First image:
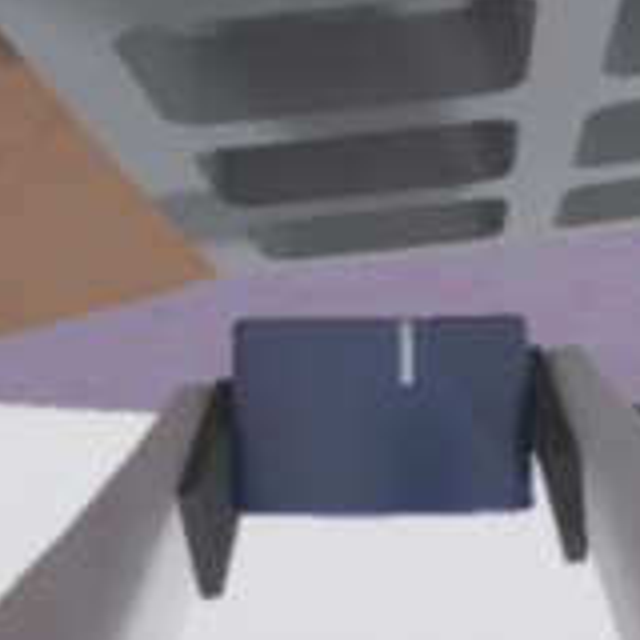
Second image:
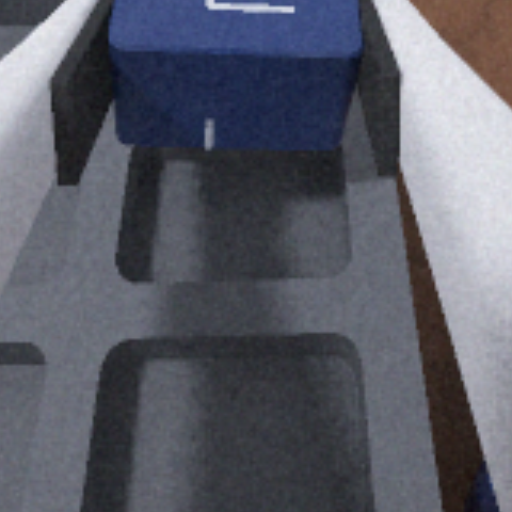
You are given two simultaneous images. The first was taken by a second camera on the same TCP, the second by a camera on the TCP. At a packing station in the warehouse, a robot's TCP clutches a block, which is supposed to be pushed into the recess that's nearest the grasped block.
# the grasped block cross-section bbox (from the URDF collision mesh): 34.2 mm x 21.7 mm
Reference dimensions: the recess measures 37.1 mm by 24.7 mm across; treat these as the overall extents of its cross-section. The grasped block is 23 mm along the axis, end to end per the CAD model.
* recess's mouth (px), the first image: (361, 167)
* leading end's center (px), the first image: (383, 326)
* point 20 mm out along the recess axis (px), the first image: (378, 332)
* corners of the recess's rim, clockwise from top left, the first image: (185, 151), (521, 114), (512, 179), (228, 209)
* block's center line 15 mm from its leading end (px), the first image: (385, 447)
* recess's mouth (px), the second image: (235, 200)
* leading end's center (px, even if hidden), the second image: (231, 88)
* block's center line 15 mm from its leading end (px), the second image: (236, 27)
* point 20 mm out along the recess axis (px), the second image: (229, 138)
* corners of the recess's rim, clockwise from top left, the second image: (132, 134), (341, 129), (354, 277), (111, 284)
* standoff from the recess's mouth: 17.7 mm
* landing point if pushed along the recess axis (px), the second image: (236, 145)
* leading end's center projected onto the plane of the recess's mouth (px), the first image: (368, 190)

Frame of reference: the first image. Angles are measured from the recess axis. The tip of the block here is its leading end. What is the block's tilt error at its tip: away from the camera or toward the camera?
The tip is off by 4° toward the camera.

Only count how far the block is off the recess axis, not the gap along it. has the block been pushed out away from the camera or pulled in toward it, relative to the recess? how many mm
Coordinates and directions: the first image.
pushed out away from the camera, 9.8 mm

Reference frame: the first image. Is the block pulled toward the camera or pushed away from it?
pushed

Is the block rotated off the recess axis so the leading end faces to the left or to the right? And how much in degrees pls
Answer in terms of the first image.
5° right

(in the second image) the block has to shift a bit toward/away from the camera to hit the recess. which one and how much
toward, 9.8 mm

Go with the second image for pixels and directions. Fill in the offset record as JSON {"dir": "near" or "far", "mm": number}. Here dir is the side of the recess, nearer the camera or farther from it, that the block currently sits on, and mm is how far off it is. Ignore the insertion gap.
{"dir": "far", "mm": 9.8}
